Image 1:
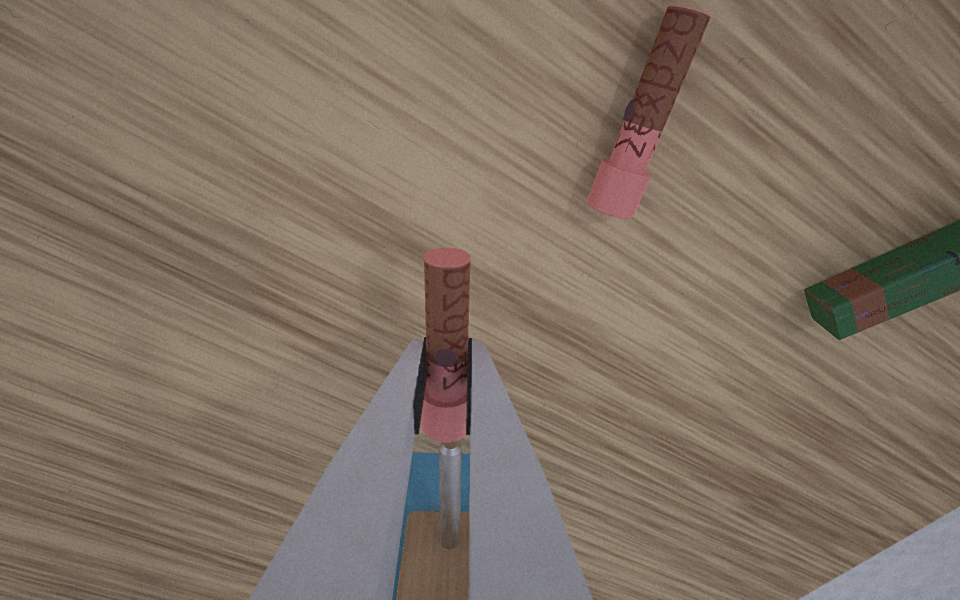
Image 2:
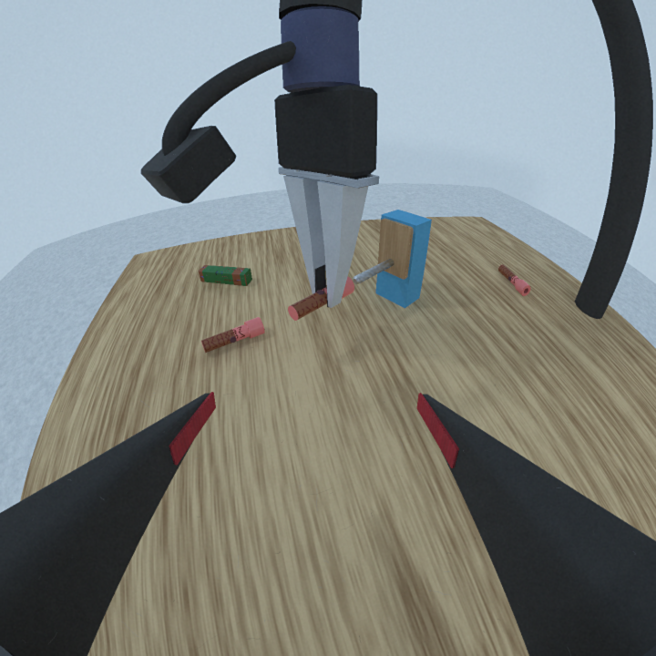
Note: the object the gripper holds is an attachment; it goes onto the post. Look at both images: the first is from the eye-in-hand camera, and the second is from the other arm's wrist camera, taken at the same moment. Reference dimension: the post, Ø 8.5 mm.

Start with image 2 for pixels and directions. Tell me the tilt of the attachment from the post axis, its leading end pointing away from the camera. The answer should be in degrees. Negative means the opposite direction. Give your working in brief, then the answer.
Leading end at (347, 284)
50 mm back along its center line: (306, 306)
If it were straight, that would be at (306, 306)
The difference has a component of 0.0 px farther from the camera
At about 0.59 px/mm, that's 0.0 / 0.59 = 0.0 mm
Its tail end leans asin(0.0 / 50) = 0° that way
Answer: 0
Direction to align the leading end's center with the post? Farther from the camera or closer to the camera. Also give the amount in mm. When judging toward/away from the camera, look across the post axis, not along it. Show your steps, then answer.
Image 2: leading end at (347, 284), post at (355, 280)
Image 1: leading end at (447, 423), post at (450, 443)
Let g be the gap along the axis, d the offset away from image 2's camera, and s the offset downward in image 2
s ≈ -0.3 mm
In image 2 it looks 7.7 mm out along the axis: 0.76 g + 0.65 d = 7.7
In image 1 it looks -1.3 mm across the axis (right is positive): 0.77 d - 0.63 s = -1.3
Solving: g = 11.8 mm, d = -1.9 mm
Answer: 1.9 mm farther
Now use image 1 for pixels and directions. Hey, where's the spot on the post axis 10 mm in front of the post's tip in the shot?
(450, 424)
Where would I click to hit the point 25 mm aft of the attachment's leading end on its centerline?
(447, 367)
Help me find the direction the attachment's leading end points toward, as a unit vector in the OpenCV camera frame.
[-0.04, 0.87, 0.49]
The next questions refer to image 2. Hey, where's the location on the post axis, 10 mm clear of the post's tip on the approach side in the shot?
(347, 284)
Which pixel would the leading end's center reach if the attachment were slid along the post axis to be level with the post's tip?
(355, 280)
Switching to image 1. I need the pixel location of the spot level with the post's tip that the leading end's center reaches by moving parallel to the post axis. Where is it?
(446, 446)
